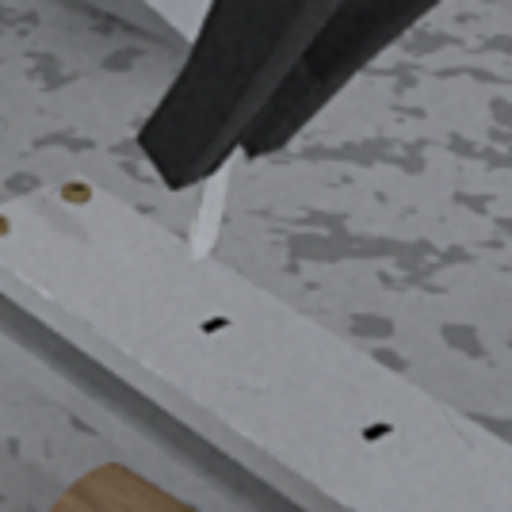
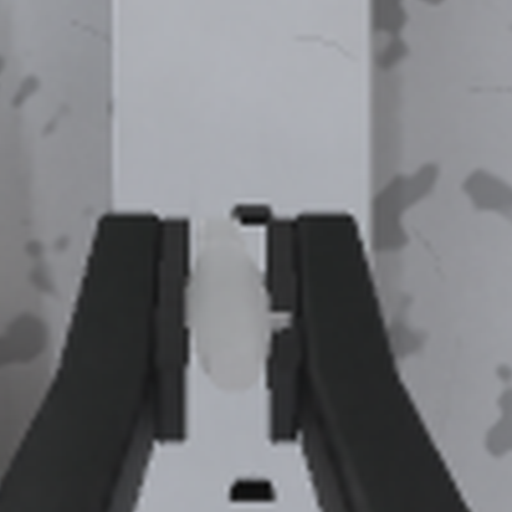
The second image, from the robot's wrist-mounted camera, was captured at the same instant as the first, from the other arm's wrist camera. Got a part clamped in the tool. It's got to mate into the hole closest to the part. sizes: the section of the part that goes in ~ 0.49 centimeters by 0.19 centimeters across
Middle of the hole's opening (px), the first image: (214, 324)
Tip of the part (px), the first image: (196, 258)
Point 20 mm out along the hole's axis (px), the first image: (235, 208)
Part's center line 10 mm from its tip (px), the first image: (208, 197)
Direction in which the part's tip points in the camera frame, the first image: [-0.05, 0.76, 0.64]
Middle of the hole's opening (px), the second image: (252, 215)
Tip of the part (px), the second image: (219, 220)
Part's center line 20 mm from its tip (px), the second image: (224, 278)
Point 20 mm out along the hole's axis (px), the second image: (256, 267)
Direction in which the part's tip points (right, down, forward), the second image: [-0.03, -0.03, 1.00]
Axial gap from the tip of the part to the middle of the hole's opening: 11.8 mm
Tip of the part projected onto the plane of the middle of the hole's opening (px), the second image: (219, 194)
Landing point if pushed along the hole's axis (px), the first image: (185, 325)
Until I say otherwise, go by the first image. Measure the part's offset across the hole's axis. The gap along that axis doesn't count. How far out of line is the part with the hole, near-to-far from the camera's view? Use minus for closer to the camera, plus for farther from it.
-1.3 mm
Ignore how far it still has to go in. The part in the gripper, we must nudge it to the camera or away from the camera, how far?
Away from the camera, 1.3 mm.
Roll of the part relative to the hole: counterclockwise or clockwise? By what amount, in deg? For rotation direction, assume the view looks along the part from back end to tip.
Can't tell exactly from this view: probably between 18 degrees clockwise and 10 degrees counterclockwise. A closer look or another angle would help.
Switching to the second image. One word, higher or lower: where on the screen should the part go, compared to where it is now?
lower
